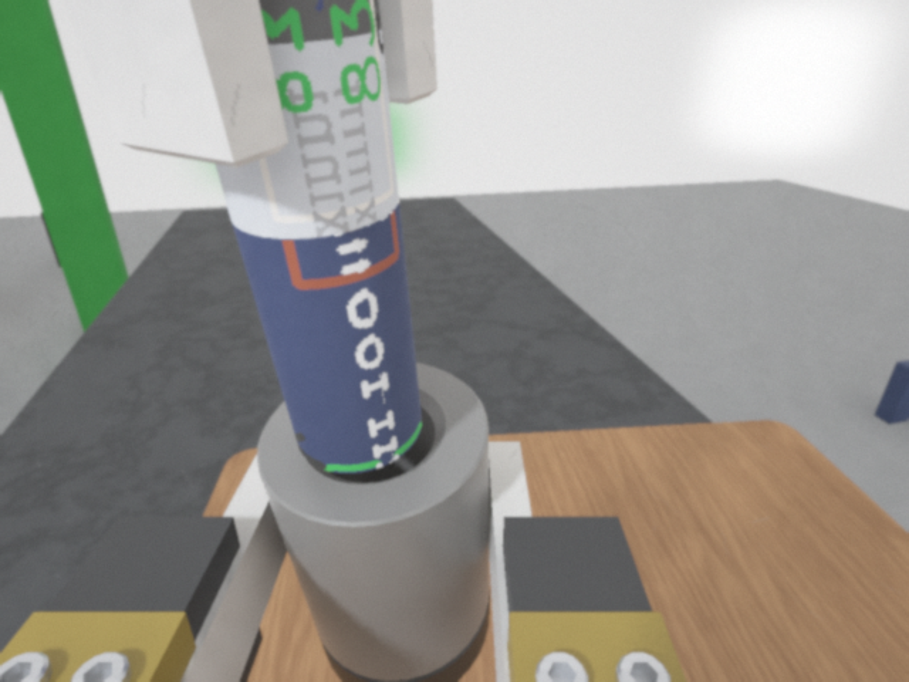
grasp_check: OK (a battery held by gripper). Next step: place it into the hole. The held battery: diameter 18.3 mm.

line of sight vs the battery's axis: 47°
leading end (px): x=360, y=427
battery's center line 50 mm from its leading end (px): x=285, y=44
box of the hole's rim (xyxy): [313, 388, 434, 474]
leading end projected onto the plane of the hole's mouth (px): x=362, y=440
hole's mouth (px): x=374, y=427
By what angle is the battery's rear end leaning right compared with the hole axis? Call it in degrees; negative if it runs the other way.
0
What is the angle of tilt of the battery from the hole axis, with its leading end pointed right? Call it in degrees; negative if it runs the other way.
0
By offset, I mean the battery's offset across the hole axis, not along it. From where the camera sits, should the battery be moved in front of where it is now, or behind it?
behind
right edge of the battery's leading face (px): x=420, y=414
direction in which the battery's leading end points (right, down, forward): [0.03, 0.82, 0.58]
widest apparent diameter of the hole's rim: 123 px
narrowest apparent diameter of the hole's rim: 83 px
